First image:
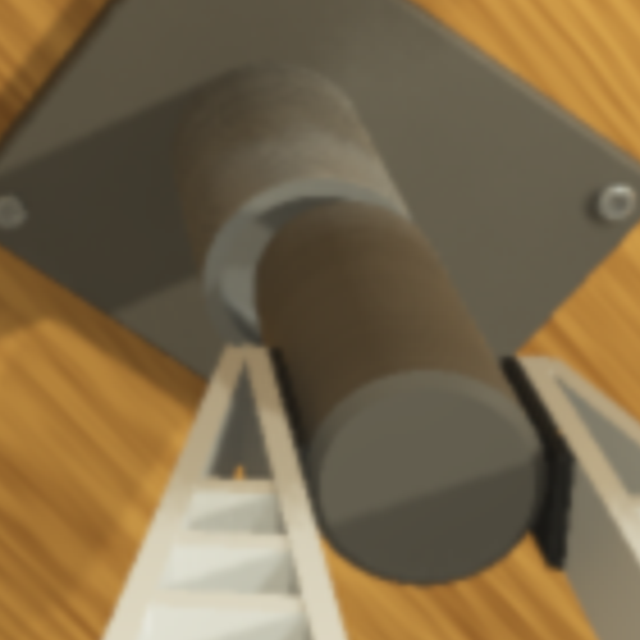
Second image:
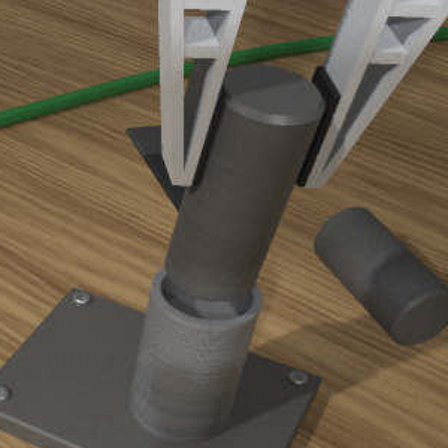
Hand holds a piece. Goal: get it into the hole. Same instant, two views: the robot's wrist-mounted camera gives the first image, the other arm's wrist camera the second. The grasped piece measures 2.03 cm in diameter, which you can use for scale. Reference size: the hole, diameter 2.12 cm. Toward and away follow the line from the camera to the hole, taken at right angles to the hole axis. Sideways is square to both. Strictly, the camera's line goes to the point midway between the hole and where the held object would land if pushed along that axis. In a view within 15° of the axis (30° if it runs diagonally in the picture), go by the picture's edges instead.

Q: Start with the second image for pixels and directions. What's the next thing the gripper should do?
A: Tilt the piece's back end 4 degrees to the left and 4 degrees away from the viewer, pivoting on its tip. Shift the piece 3.6 mm away from the viewer. Then guide it straight in.
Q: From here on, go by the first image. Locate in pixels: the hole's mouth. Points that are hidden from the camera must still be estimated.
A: (315, 280)
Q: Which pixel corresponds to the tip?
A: (345, 285)
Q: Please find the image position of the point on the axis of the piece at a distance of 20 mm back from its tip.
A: (376, 362)
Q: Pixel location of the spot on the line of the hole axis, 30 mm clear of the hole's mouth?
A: (368, 422)
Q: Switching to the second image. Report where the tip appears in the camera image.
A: (208, 274)
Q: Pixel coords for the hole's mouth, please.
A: (206, 291)
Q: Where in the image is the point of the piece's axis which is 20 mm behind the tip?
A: (233, 200)
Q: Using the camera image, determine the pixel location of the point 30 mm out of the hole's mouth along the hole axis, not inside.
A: (234, 175)
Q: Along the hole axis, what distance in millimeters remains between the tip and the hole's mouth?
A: 7.2 mm
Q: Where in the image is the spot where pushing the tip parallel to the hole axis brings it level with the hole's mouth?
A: (202, 300)
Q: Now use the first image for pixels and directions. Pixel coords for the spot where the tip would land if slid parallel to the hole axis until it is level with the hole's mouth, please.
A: (333, 255)
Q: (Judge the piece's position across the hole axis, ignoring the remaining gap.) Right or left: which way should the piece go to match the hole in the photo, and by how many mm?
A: Left, 2.9 mm
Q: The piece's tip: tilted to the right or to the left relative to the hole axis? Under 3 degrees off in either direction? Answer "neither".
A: neither
